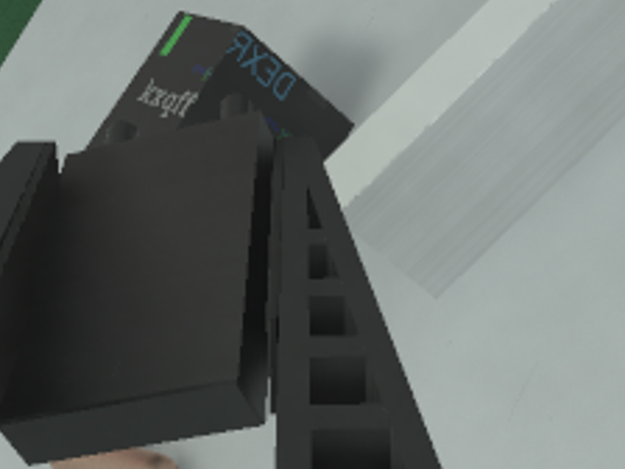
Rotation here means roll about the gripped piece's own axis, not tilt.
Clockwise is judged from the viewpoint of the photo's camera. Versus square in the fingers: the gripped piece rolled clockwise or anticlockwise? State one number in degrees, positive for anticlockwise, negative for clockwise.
17
